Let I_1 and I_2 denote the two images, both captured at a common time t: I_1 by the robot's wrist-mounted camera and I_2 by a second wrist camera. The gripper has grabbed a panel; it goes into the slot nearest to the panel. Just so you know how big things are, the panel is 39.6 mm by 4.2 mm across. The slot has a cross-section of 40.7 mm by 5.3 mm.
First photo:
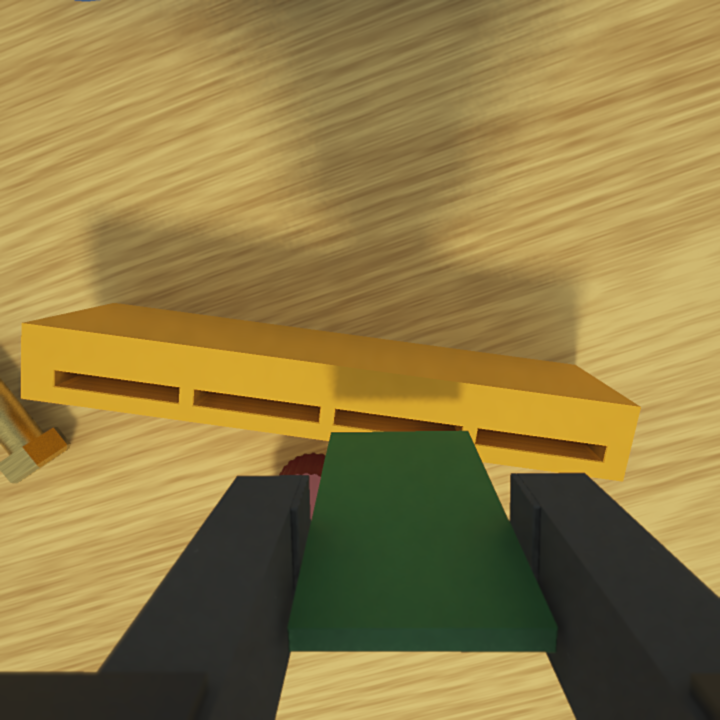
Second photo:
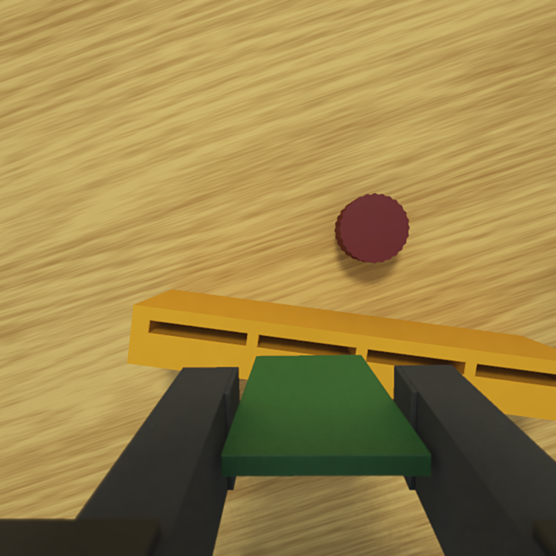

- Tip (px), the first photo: (399, 438)
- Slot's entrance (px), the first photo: (397, 425)
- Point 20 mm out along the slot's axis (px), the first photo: (399, 448)
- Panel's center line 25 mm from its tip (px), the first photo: (403, 474)
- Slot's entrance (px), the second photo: (306, 347)
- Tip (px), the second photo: (308, 360)
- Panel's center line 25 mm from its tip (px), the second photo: (311, 379)
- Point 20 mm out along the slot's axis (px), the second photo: (309, 360)
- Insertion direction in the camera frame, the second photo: [0.01, -0.08, 1.00]
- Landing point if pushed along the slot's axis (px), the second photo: (306, 350)
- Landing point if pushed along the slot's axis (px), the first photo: (398, 421)

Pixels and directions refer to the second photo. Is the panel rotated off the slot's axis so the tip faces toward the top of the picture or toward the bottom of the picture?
Down

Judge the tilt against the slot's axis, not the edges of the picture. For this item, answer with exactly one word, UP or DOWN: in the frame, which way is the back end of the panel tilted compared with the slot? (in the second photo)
UP

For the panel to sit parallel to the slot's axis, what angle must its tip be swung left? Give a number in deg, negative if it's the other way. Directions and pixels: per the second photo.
1

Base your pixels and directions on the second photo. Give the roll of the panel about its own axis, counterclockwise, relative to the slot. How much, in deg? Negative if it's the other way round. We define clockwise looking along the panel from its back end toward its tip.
9

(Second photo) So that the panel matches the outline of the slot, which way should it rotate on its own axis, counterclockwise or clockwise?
Clockwise

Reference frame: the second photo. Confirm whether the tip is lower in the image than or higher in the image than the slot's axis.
Lower

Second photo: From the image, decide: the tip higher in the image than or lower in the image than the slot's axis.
Lower

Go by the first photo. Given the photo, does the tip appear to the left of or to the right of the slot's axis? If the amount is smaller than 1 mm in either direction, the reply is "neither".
neither

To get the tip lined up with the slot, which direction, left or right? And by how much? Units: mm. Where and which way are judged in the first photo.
0.2 mm left
